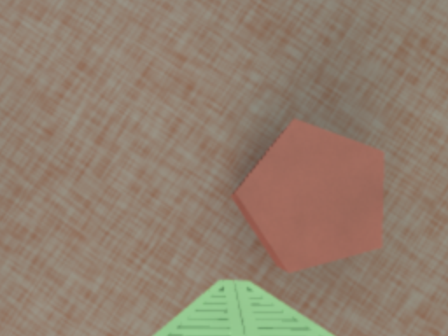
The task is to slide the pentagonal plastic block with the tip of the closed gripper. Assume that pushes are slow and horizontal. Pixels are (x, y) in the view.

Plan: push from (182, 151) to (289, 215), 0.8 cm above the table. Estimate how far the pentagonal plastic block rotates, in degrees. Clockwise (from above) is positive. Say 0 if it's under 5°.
-50
